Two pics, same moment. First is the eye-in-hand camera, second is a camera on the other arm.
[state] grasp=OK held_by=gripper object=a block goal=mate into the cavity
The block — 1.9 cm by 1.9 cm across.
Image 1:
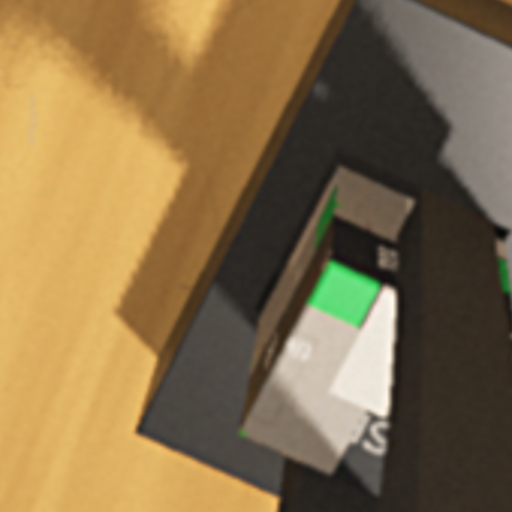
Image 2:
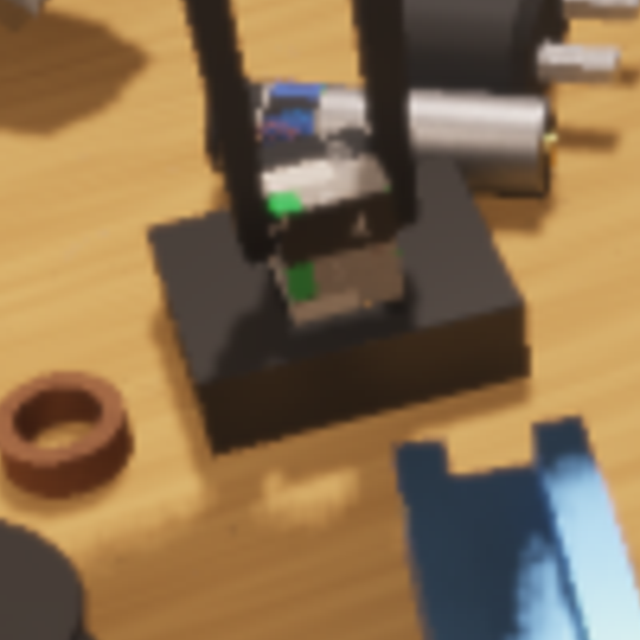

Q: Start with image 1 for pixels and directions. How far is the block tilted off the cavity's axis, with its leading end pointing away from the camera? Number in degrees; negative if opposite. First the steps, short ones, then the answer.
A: Leading end at [381, 279]
20 mm back along its center line: [378, 381]
If it were straight, that would be at [377, 380]
The difference has a component of 0.8 px away from the camera
At about 9.99 px/mm, that's 0.8 / 9.99 = 0.1 mm
Its tail end leans asin(0.1 / 20) = 0° that way
So: 0
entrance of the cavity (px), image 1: [382, 270]
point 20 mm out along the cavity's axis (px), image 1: [378, 368]
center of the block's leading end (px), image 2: [335, 278]
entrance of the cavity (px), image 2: [336, 287]
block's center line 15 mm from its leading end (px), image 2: [324, 203]
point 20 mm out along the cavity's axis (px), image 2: [321, 188]
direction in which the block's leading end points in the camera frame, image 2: [0.05, 0.62, 0.79]
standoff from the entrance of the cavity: 2.0 mm
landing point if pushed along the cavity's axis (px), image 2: [337, 287]
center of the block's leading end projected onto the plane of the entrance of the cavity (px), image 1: [381, 271]
